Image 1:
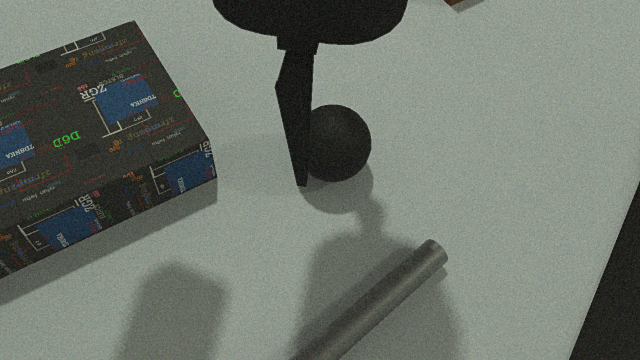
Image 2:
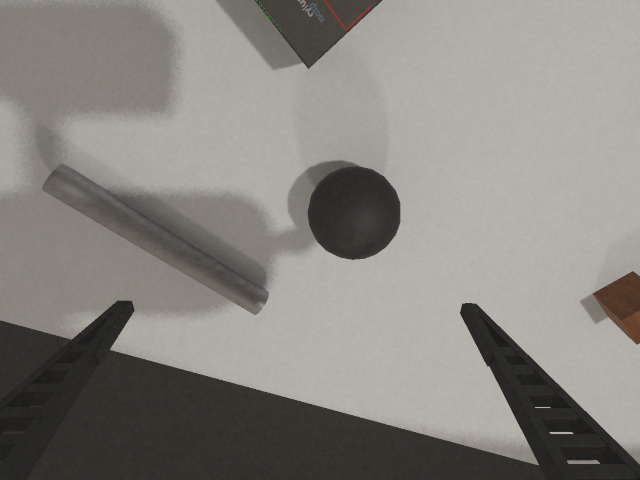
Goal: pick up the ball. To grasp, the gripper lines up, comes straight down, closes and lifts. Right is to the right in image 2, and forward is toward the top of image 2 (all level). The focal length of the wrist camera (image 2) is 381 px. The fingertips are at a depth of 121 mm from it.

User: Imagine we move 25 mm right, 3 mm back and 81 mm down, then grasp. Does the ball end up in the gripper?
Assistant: Yes

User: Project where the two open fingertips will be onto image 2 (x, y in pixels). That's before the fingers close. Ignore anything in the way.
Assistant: [250, 208] and [454, 211]

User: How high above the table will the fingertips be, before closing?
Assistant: 20 mm

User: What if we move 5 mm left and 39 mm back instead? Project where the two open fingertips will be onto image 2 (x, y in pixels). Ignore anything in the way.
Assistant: [145, 389] and [429, 390]

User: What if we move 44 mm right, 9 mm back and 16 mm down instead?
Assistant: [279, 296] and [561, 298]

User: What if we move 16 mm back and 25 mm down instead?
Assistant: [169, 298] and [432, 300]

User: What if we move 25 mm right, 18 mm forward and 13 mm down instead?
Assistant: [216, 234] and [533, 238]
